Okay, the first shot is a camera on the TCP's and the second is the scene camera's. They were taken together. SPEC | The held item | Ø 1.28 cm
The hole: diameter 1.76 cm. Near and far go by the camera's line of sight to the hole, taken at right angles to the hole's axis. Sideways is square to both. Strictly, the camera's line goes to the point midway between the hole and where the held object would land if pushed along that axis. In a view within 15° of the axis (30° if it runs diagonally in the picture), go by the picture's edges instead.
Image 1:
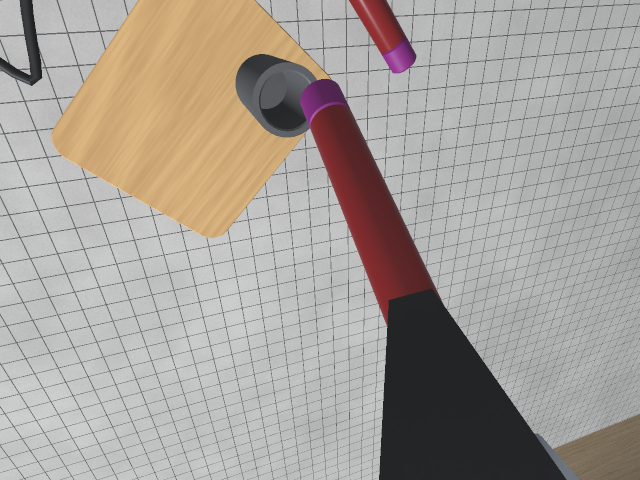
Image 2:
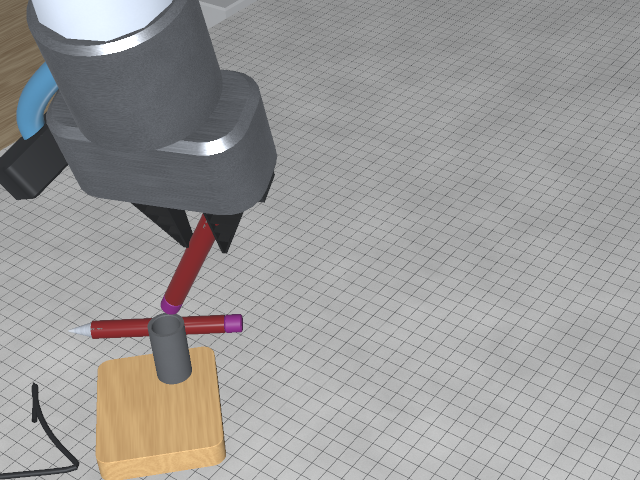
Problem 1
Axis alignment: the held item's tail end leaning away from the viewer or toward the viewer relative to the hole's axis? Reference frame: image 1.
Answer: Away
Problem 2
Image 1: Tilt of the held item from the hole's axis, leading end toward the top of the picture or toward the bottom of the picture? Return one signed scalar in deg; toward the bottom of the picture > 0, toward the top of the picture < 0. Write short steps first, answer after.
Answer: Leading end at (319, 95)
50 mm back along its center line: (378, 230)
If it were straight, that would be at (398, 133)
The difference has a component of 98.0 px toward the bottom of the picture
At about 4.65 px/mm, that's 98.0 / 4.65 = 21.1 mm
Its tail end leans asin(21.1 / 50) = 25° that way, so its leading end points toward the top of the picture
Answer: -25
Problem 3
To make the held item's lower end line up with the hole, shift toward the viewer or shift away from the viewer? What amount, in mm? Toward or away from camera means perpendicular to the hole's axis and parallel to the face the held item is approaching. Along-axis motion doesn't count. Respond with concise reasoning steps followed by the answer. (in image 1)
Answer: Image 1: leading end at (319, 95), hole at (288, 101)
Image 2: leading end at (170, 306), hole at (165, 324)
Let g be the gap along the axis, d the offset away from image 1's camera, and s the offset downward in image 1
s ≈ -6.3 mm
In image 1 it looks 7.1 mm out along the axis: 0.28 g + 0.96 d + 0.08 s = 7.1
In image 2 it looks 10.6 mm out along the axis: 0.76 g + 0.09 d - 0.64 s = 10.6
Solving: g = 8.0 mm, d = 5.6 mm
Answer: Toward, 5.6 mm
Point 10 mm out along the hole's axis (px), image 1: (296, 107)
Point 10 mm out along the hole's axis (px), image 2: (163, 312)
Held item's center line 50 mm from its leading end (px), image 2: (190, 265)
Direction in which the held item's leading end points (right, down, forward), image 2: [-0.35, 0.54, 0.77]
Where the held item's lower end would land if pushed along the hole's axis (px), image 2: (171, 316)
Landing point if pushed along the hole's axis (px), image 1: (312, 91)
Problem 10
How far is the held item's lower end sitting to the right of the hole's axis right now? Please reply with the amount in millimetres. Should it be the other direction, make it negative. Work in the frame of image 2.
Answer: 4.6
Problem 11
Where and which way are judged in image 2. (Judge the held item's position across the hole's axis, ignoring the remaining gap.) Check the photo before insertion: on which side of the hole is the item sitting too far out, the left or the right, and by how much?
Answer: The right, 4.6 mm
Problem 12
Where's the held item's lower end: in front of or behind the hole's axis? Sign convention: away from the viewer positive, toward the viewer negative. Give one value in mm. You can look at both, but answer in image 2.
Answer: 7.0
